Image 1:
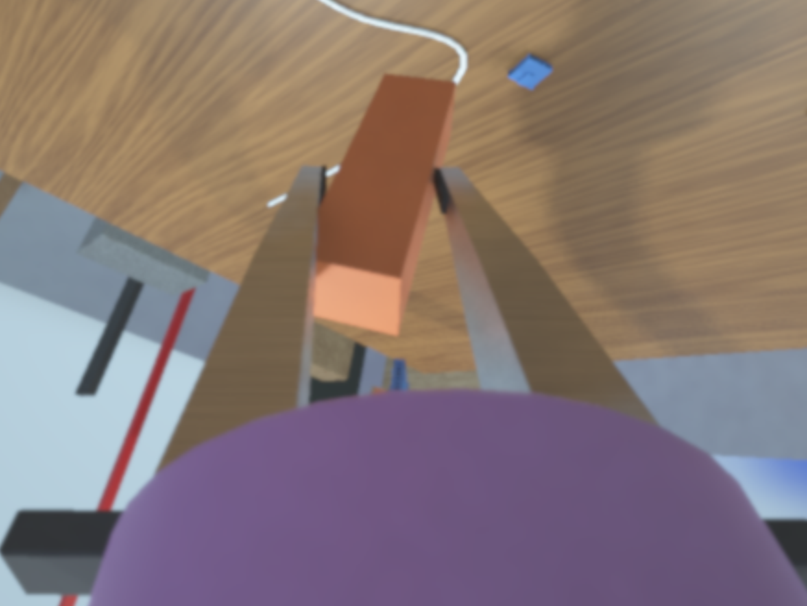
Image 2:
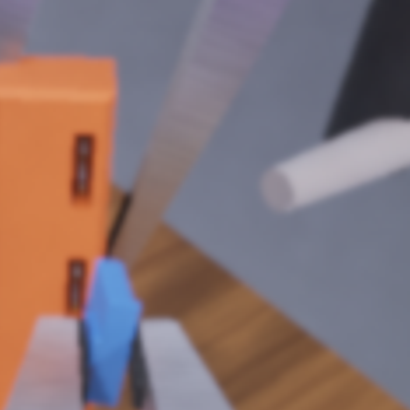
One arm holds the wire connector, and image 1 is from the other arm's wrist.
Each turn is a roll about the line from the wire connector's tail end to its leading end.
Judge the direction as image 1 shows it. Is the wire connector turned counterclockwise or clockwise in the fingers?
counterclockwise
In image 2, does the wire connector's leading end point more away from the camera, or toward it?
away
